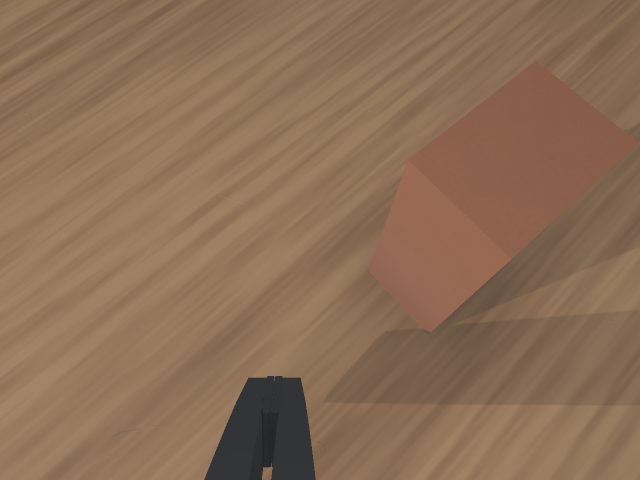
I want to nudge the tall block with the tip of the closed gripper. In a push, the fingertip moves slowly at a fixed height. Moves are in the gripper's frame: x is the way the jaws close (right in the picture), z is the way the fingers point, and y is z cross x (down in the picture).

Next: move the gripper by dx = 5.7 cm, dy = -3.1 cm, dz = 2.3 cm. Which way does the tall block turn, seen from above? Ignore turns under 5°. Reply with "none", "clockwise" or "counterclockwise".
counterclockwise

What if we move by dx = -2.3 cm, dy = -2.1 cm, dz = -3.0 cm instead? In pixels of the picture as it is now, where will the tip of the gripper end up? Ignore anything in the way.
[170, 395]

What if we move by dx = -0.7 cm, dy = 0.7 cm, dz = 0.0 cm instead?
[252, 421]
